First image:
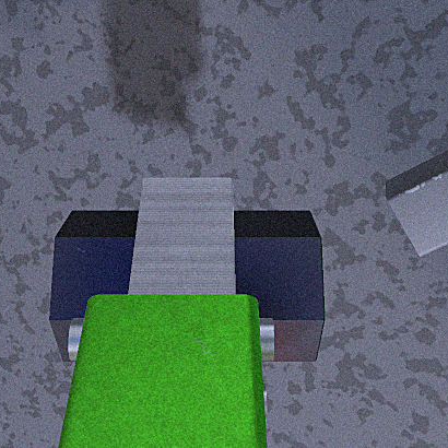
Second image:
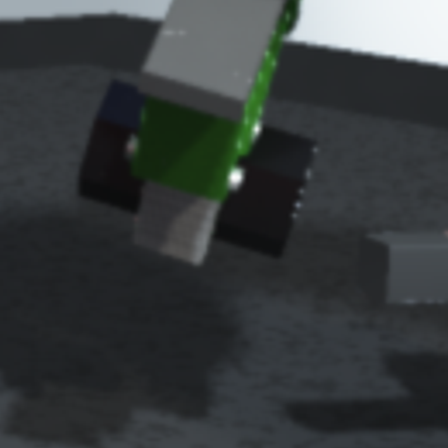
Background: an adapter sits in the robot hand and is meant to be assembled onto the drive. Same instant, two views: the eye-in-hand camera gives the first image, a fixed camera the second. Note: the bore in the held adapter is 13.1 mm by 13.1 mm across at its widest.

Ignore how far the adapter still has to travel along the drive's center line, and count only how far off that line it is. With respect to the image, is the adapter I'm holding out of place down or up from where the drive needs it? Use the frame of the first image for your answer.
down
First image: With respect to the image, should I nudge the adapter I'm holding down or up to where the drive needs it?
up
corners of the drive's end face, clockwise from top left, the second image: (359, 233), (390, 245), (386, 306), (355, 292)
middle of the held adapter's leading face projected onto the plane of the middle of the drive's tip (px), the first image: (403, 242)
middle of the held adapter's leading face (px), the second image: (299, 201)
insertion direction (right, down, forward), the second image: [0.98, -0.01, 0.21]
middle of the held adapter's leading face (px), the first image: (313, 283)
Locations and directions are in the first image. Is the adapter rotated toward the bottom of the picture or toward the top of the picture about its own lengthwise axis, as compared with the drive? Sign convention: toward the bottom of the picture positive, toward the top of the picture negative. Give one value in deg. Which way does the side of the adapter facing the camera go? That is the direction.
35.2
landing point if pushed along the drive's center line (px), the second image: (376, 199)
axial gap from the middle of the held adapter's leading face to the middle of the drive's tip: 17.2 mm
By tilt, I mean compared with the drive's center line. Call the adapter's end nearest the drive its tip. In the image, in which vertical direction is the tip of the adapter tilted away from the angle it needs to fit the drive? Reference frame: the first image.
Down
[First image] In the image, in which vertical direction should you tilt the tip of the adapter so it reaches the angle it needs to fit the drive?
Up
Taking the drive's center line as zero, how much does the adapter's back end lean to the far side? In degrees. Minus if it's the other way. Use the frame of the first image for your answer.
-24.1
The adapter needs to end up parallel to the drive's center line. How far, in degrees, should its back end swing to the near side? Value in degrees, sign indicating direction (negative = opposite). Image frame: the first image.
-24.1
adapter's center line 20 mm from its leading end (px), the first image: (199, 283)
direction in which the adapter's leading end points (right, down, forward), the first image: [1.00, 0.00, 0.00]
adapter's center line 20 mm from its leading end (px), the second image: (203, 171)
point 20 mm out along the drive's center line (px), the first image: (309, 261)
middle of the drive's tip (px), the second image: (372, 269)
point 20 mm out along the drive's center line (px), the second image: (283, 271)
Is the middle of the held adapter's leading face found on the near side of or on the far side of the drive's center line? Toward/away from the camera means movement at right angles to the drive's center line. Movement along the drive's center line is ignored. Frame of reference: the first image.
near side
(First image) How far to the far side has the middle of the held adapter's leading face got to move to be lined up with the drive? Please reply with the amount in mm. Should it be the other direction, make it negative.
14.0
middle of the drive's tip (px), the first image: (402, 217)
